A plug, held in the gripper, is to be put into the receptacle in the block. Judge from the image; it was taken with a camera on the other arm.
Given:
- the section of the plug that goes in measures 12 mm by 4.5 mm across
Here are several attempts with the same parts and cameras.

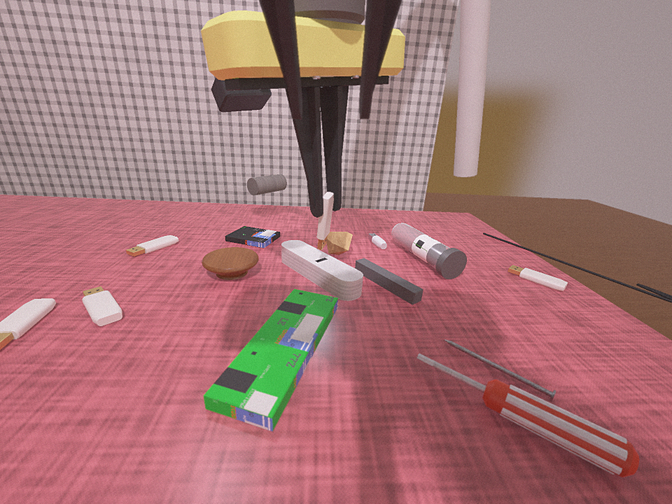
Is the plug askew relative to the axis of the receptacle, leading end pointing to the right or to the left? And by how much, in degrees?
Left, 4°
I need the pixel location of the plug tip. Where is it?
(321, 246)
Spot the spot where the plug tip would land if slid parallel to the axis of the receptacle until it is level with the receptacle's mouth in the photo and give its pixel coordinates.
(321, 260)
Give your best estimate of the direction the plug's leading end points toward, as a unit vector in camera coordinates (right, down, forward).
[-0.13, 0.82, 0.56]
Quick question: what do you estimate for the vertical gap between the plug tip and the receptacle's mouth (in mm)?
14 mm

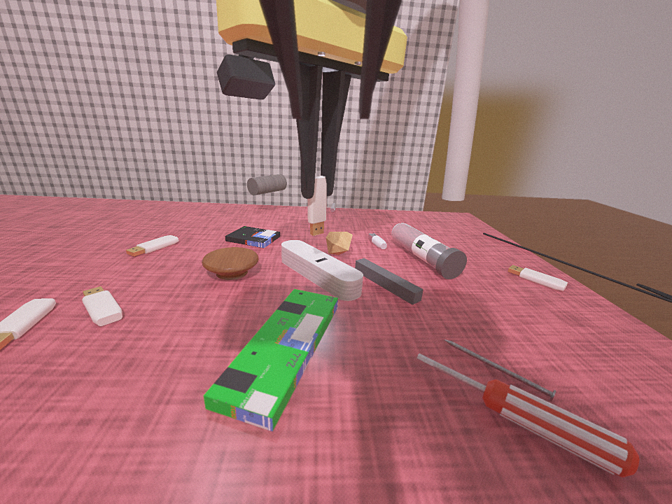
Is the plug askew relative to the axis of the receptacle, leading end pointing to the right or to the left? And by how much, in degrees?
Right, 2°
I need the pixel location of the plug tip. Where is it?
(317, 233)
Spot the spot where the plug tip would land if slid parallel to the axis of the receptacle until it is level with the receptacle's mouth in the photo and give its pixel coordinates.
(316, 259)
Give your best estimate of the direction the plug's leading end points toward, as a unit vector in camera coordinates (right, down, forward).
[-0.03, 0.91, 0.42]
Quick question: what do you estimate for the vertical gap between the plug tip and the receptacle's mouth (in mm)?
25 mm

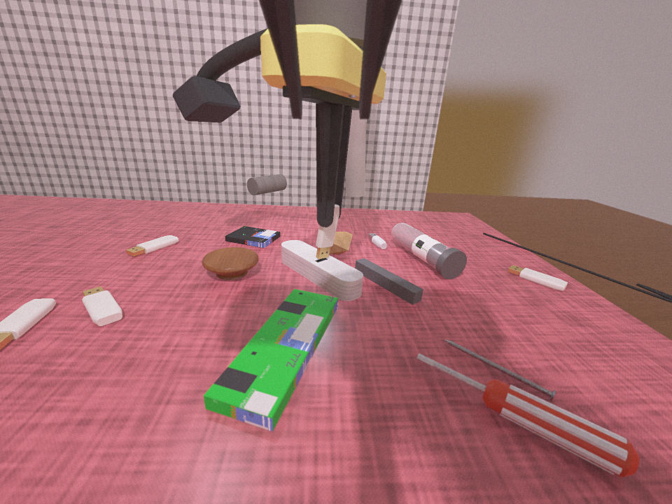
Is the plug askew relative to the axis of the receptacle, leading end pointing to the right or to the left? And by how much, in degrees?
Left, 7°
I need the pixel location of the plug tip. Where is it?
(322, 257)
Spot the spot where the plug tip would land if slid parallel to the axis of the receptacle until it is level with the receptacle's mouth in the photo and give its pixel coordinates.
(322, 259)
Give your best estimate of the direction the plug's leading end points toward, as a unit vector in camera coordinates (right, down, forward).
[-0.19, 0.89, 0.42]
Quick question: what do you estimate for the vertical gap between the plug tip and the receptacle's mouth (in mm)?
2 mm

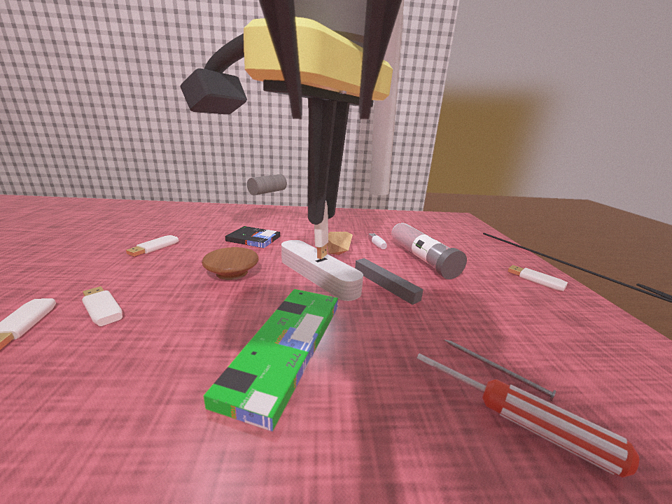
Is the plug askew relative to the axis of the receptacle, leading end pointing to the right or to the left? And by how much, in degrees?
Right, 4°
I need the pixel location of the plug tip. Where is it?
(322, 256)
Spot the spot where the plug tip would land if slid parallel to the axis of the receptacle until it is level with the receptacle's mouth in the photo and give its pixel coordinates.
(322, 261)
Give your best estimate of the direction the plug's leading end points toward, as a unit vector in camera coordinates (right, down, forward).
[0.02, 0.93, 0.38]
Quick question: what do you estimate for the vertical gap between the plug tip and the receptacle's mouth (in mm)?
5 mm

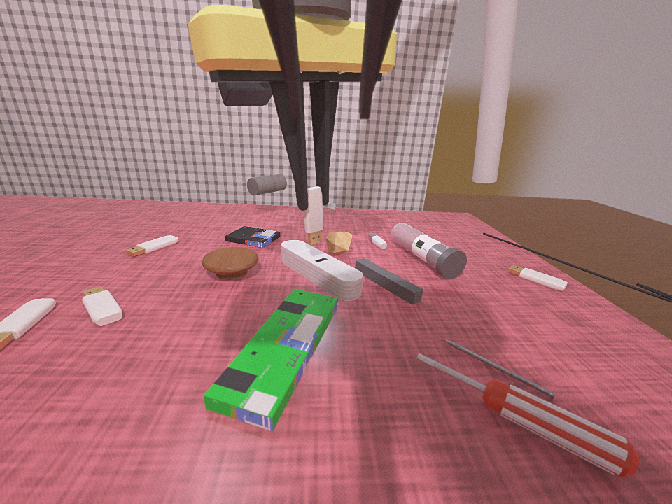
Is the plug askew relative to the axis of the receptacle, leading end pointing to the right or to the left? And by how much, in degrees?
Right, 4°
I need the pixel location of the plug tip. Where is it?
(315, 242)
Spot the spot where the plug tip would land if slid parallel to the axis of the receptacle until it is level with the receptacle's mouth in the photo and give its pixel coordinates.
(314, 258)
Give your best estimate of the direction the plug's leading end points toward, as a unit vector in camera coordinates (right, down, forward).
[0.02, 0.89, 0.46]
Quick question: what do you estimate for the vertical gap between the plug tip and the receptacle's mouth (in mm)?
16 mm

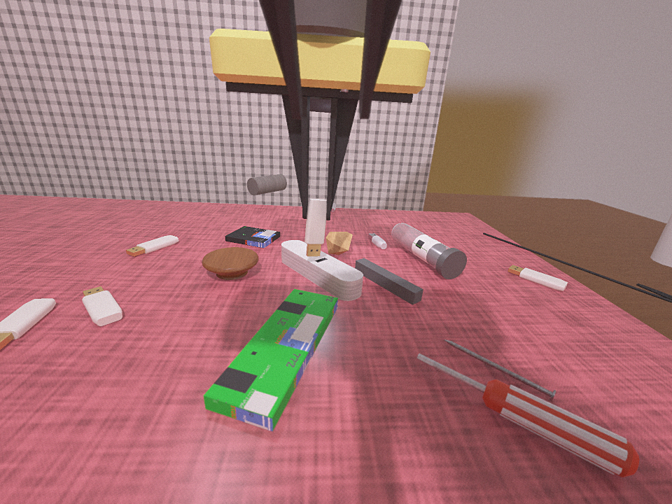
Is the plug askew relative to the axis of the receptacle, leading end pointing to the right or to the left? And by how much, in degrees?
Left, 3°
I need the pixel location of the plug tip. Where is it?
(313, 255)
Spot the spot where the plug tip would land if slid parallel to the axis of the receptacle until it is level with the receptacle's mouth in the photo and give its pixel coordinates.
(312, 262)
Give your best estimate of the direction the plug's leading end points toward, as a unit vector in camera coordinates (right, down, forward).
[-0.11, 0.95, 0.29]
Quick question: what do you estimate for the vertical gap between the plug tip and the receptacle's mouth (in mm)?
7 mm

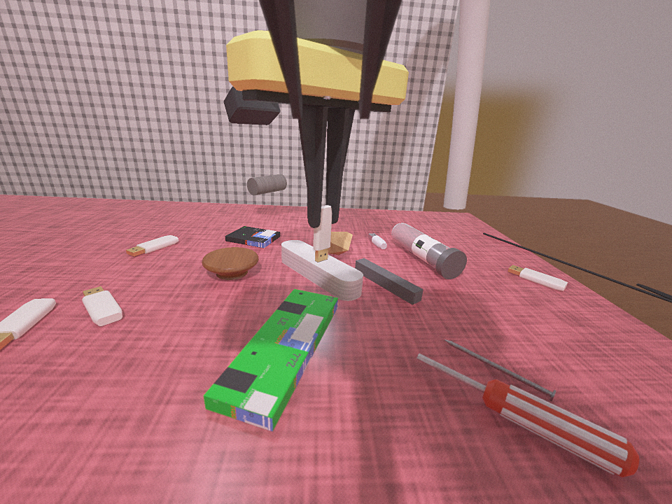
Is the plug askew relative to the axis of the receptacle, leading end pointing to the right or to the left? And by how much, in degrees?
0°
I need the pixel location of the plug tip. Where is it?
(321, 259)
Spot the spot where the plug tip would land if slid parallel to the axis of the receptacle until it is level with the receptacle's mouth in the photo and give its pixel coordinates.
(321, 260)
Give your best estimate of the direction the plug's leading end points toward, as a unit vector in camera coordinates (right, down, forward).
[-0.06, 0.92, 0.40]
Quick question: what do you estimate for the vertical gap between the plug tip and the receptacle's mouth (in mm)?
0 mm

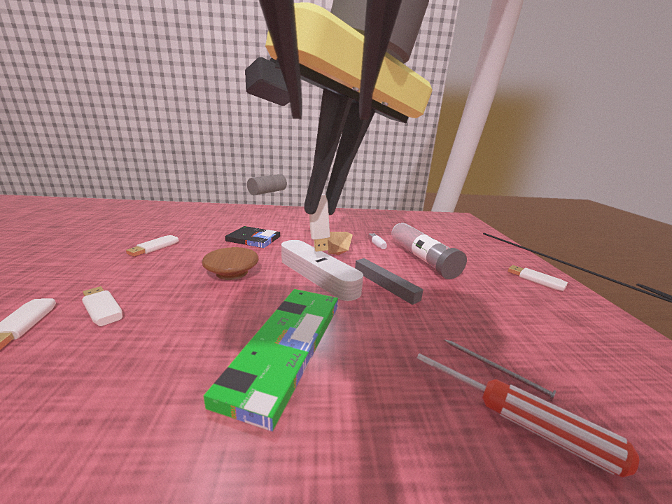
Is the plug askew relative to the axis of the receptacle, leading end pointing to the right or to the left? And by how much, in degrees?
Right, 6°
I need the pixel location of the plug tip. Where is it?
(321, 250)
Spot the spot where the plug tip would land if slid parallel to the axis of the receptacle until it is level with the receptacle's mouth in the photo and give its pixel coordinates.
(321, 259)
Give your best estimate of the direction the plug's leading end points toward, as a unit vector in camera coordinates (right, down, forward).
[0.06, 0.95, 0.31]
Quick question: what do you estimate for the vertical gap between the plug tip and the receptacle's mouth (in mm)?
9 mm
